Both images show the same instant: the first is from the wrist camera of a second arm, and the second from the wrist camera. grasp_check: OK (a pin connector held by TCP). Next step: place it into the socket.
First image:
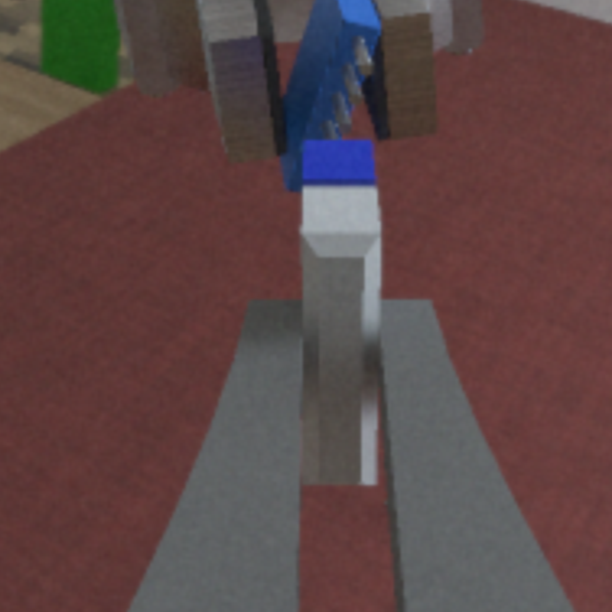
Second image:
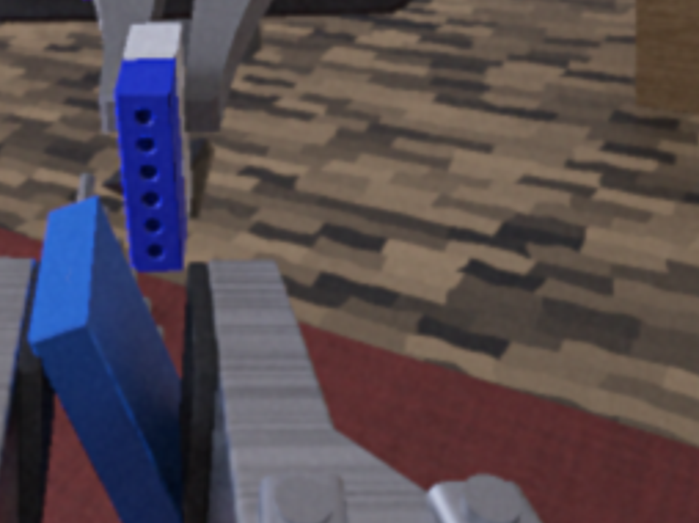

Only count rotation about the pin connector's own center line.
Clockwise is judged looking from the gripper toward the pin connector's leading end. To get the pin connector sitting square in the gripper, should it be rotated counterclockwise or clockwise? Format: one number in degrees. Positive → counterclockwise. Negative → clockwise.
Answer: -23
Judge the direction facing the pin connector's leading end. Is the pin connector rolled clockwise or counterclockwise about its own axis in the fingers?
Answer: Clockwise
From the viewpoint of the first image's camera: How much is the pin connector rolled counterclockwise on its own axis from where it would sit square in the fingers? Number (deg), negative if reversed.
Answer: -23
